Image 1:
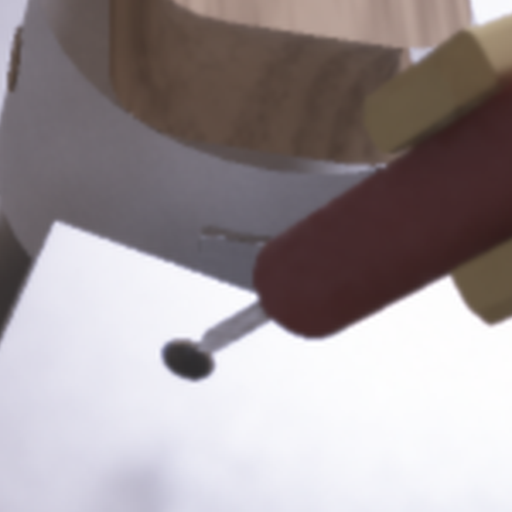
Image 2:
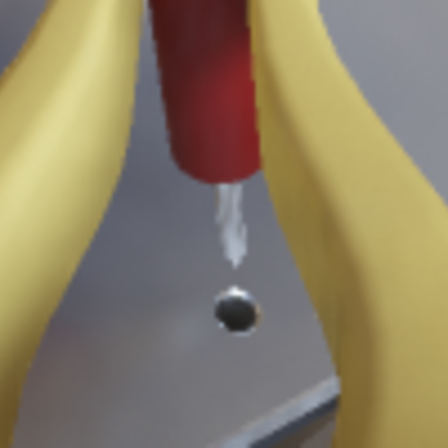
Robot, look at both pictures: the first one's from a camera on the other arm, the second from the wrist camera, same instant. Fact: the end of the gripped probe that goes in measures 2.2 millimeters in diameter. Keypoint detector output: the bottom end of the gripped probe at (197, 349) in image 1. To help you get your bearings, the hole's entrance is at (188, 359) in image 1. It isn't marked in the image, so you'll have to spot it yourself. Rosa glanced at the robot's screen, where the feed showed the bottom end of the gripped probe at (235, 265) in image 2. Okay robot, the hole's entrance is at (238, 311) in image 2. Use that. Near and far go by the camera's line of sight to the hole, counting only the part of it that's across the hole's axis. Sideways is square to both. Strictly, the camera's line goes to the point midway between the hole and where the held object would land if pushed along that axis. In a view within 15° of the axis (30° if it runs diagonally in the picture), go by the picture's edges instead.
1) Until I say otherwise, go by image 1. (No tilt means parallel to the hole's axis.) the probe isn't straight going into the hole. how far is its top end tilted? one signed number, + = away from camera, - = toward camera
-18.9°

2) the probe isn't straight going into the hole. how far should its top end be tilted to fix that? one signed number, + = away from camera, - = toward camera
+18.9°

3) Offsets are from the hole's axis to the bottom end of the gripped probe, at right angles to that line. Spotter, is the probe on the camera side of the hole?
Yes

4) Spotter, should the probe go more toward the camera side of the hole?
No
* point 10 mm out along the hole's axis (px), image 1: (215, 286)
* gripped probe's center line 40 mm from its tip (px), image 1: (439, 208)
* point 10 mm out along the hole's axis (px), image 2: (277, 269)
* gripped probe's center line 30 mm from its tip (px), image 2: (213, 73)
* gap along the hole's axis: 5.2 mm
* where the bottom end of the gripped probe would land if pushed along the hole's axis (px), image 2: (216, 287)
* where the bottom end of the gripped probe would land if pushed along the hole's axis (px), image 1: (183, 386)
